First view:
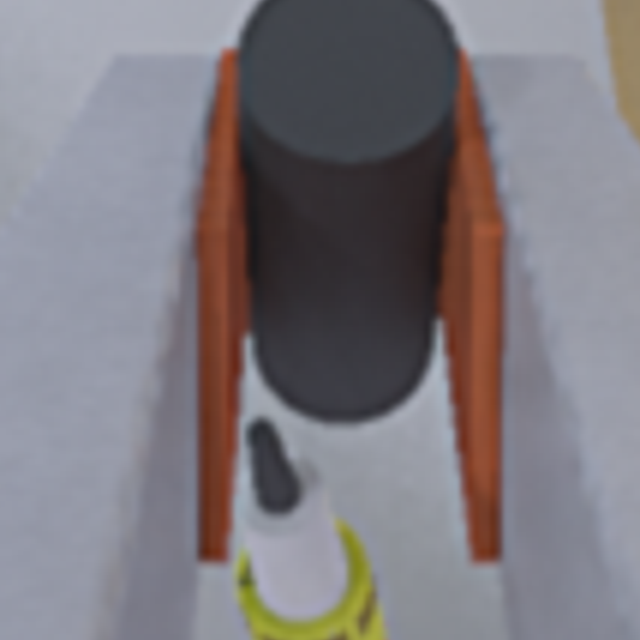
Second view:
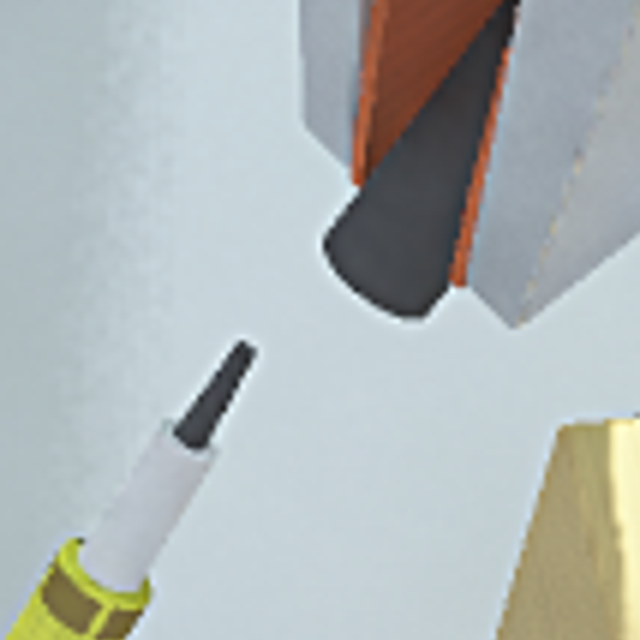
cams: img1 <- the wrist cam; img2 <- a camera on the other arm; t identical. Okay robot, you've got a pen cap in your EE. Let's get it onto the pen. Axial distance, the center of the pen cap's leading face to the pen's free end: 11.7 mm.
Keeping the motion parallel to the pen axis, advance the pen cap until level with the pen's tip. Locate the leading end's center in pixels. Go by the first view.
[359, 421]
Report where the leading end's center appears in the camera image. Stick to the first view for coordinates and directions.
[342, 339]
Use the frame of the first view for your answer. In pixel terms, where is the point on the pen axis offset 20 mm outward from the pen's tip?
[218, 287]
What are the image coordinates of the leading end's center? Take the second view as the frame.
[374, 278]
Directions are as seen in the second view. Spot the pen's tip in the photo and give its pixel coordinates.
[246, 348]
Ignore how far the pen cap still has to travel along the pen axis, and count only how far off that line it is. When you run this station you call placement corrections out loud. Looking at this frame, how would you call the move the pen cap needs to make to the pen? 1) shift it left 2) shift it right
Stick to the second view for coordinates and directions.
1
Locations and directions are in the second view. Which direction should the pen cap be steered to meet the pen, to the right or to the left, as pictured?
It should be steered to the left.
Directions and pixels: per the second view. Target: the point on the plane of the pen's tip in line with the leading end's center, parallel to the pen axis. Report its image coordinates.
[300, 392]
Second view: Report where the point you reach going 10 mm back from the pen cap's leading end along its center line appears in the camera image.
[448, 182]
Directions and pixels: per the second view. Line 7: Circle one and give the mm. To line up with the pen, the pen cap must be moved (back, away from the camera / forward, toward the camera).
Back, away from the camera, 1.8 mm
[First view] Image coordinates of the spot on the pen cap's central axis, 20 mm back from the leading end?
[345, 173]
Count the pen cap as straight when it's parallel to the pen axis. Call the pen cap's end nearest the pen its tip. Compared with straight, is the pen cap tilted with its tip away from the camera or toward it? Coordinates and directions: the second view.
It's tilted with its tip away from the camera.
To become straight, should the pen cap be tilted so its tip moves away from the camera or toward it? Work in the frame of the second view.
It should be tilted so its tip moves toward the camera.
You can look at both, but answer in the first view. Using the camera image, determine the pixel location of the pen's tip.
[260, 432]
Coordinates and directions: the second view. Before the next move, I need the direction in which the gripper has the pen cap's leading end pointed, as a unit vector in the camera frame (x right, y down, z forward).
[-0.54, 0.71, 0.45]
